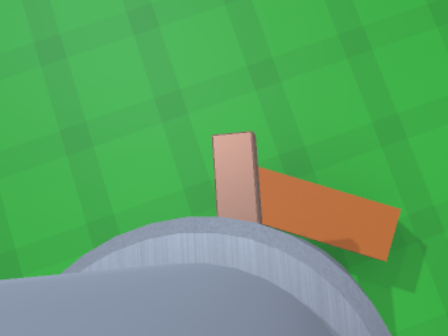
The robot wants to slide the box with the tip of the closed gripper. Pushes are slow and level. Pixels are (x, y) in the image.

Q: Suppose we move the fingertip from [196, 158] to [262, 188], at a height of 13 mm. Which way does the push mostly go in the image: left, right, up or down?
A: right

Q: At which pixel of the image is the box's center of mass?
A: [320, 215]

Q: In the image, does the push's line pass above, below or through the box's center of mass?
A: Through it

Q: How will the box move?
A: It slides along with almost no turn.
